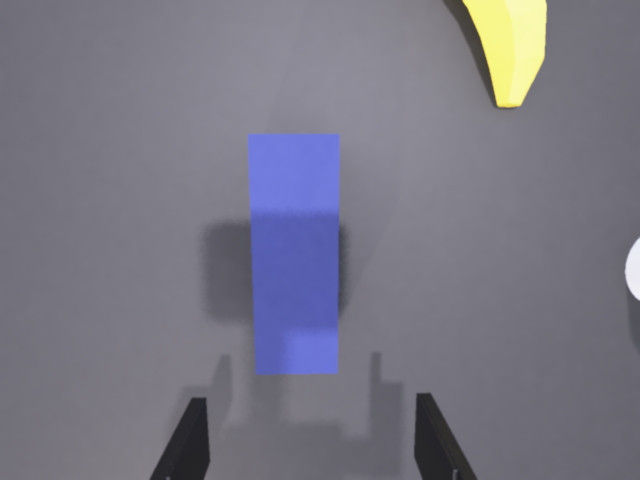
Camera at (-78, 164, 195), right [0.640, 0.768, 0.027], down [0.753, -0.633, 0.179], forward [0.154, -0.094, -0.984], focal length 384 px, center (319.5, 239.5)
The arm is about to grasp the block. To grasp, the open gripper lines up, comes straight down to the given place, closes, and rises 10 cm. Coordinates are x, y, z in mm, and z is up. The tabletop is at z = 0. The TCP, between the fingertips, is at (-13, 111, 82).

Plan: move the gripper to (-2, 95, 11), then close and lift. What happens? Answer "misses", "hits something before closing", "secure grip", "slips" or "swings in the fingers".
misses

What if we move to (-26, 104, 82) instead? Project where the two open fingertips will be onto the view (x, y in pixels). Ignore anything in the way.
(165, 415) and (374, 410)

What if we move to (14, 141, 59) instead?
(328, 391) and (501, 388)

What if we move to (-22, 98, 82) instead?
(160, 435) and (367, 430)

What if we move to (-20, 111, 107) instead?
(165, 476) and (425, 470)

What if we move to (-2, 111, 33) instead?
(253, 375) and (401, 372)

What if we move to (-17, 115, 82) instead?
(210, 414) and (418, 410)
